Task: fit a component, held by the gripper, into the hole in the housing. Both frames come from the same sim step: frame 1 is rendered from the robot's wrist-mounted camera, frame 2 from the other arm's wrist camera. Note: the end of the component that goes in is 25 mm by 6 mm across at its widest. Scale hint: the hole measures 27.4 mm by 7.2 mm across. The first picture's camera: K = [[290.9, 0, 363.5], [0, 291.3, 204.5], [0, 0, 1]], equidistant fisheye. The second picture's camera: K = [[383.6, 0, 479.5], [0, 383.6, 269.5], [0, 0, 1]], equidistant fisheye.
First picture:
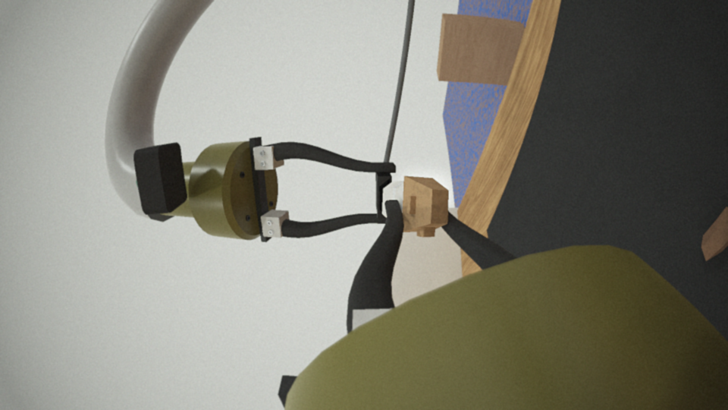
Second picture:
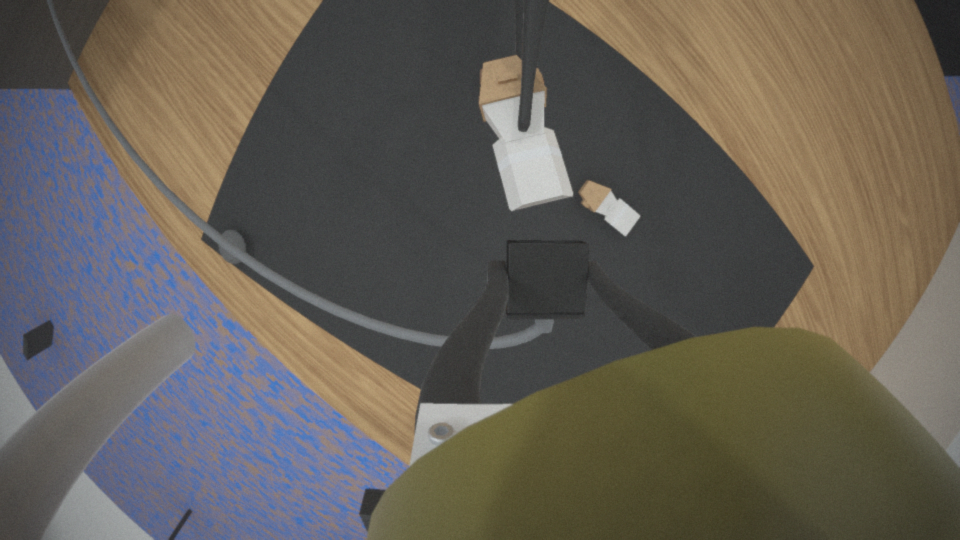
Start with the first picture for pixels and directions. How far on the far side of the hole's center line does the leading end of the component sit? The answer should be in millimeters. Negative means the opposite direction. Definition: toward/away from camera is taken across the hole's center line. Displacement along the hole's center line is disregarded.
-2

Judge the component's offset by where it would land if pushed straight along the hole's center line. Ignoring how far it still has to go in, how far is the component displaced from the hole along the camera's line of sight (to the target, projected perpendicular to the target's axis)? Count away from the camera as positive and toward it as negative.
-2 mm

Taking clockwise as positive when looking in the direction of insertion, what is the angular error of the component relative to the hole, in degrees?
6°

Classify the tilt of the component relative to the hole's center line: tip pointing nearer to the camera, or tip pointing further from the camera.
further

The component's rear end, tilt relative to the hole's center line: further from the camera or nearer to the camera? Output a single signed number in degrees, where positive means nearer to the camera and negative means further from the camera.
9

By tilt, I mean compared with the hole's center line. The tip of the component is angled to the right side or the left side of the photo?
It is angled to the left side.

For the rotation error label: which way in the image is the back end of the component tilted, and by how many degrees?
Right, 19°
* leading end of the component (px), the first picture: (387, 201)
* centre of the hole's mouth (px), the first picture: (384, 198)
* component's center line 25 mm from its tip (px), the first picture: (403, 203)
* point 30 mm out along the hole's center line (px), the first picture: (388, 212)
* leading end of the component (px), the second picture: (542, 201)
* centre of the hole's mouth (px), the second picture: (547, 241)
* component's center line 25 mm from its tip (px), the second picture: (525, 141)
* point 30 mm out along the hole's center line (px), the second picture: (548, 161)
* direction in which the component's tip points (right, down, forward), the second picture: [0.23, 0.97, -0.10]
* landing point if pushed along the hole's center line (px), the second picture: (541, 241)
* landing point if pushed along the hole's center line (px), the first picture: (385, 195)
